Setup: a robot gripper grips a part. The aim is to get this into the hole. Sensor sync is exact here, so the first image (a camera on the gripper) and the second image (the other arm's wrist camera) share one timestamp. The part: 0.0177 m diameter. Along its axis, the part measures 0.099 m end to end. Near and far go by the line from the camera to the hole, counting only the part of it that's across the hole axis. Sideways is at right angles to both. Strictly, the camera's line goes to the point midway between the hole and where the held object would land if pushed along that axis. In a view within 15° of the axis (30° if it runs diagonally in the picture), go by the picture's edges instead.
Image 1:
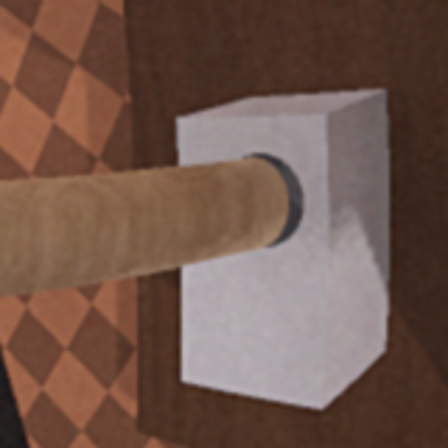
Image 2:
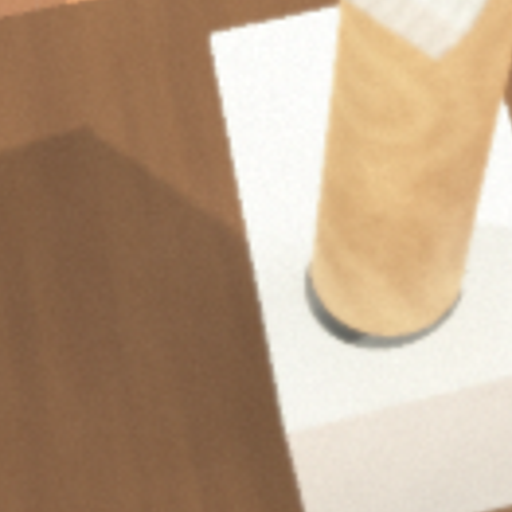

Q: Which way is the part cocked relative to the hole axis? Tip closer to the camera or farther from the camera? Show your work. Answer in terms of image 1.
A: If it were straight, the part would be seen about 34° from end-on
It's seen about 40° from end-on
Its back end leans 40 - 34 = 6° farther from the camera, so its tip points closer to the camera
=> closer
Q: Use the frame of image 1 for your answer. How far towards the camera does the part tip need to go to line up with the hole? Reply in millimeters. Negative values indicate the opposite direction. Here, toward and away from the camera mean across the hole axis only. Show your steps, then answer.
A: Image 1: tip at (251, 203), hole at (261, 200)
Image 2: tip at (387, 265), hole at (385, 278)
Let g be the gap along the axis, d the offset away from image 1's camera, and s the offset downward in image 1
s ≈ -0.3 mm
In image 1 it looks 1.8 mm out along the axis: 0.55 g + 0.84 d = 1.8
In image 2 it looks 0.5 mm across the axis (right is positive): 0.89 d - 0.46 s = 0.5
Solving: g = 2.7 mm, d = 0.4 mm
=> +0.4
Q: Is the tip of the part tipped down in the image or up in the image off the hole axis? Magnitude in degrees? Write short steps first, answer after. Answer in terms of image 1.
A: Tip at (251, 203)
50 mm back along its center line: (36, 235)
If it were straight, that would be at (69, 278)
The difference has a component of 52.7 px up in the image
At about 6.49 px/mm, that's 52.7 / 6.49 = 8.1 mm
Its back end leans asin(8.1 / 50) = 9° that way, so its tip points down in the image
=> 9 degrees down
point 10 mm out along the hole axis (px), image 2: (377, 230)
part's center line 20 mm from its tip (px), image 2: (402, 176)
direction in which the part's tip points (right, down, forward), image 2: [-0.16, 0.63, 0.76]
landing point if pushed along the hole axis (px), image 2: (389, 278)
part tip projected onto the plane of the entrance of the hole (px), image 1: (258, 200)
